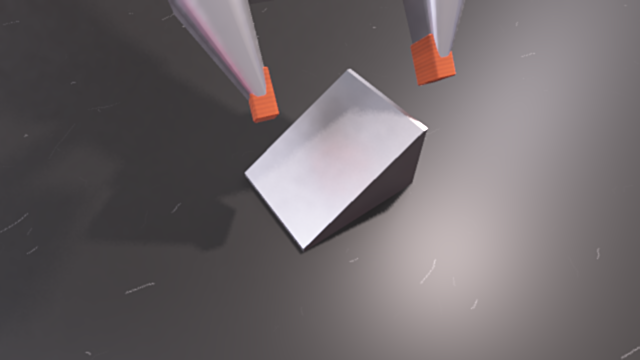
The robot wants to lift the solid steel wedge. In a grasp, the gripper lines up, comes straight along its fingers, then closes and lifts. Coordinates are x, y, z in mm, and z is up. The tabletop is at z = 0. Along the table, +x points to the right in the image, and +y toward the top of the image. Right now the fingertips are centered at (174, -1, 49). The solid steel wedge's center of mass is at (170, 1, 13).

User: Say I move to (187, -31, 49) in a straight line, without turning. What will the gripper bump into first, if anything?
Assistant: Nothing
